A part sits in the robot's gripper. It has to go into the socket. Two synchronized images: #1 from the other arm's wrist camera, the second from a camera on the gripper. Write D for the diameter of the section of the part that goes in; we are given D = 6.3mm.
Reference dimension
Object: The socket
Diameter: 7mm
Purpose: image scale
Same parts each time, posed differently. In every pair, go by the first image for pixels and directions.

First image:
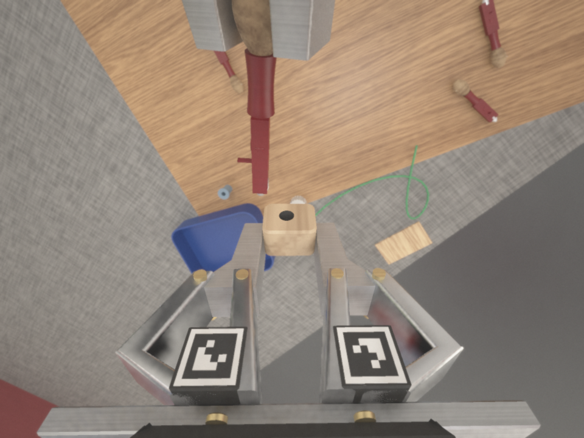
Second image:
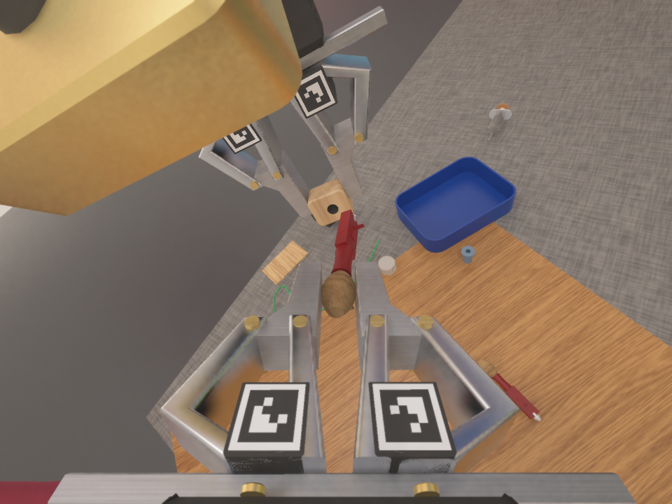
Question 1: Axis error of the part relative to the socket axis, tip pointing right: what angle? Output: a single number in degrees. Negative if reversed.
-5

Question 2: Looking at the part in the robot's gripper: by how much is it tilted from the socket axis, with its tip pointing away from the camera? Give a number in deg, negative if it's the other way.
5

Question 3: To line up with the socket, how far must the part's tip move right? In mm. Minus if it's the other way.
11
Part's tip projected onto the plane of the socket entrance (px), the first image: (262, 214)
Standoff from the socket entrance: 12 mm

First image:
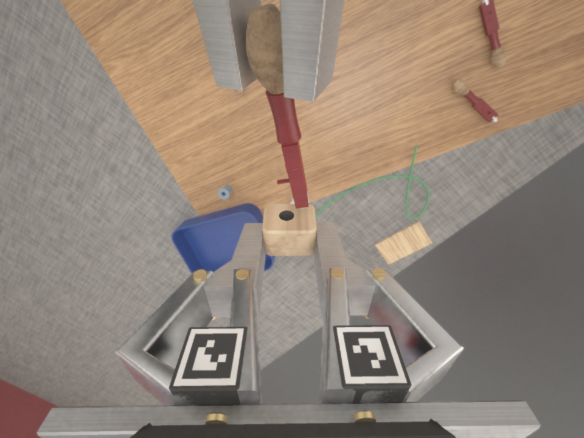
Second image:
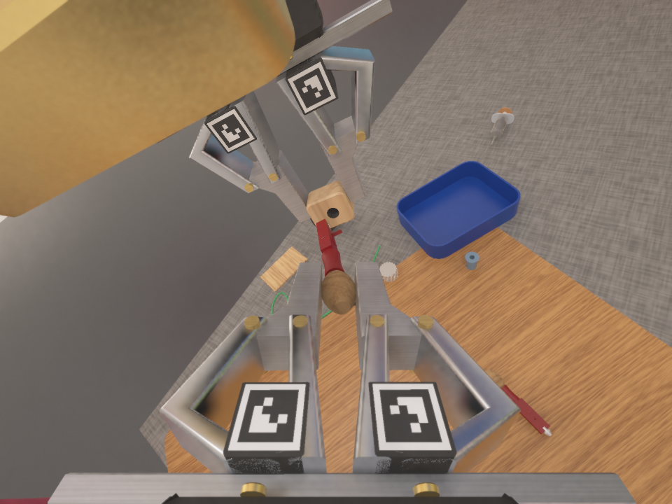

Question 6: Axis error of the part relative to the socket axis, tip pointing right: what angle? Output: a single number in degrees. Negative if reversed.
10

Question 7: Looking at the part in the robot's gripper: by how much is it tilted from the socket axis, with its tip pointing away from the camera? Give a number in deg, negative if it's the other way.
5

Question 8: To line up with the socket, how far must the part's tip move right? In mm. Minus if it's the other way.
-8
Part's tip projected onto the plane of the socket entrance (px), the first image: (303, 209)
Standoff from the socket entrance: 2 mm

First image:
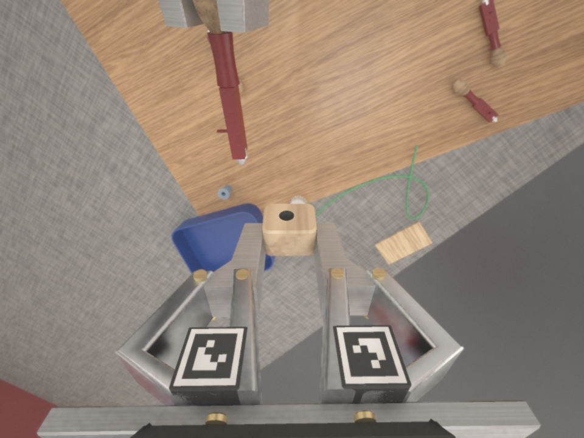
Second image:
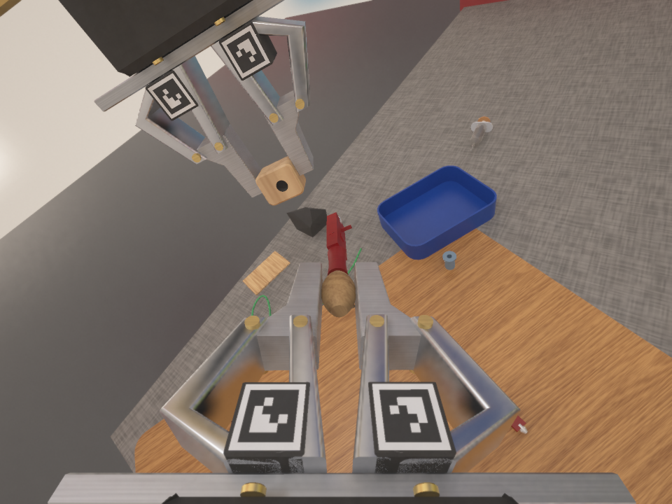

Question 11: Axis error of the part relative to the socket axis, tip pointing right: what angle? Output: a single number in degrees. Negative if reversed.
1

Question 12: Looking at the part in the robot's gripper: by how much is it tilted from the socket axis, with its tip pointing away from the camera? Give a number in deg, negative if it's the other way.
-1

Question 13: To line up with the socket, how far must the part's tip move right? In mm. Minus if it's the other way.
19
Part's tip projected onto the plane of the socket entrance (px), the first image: (244, 182)
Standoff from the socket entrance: 12 mm
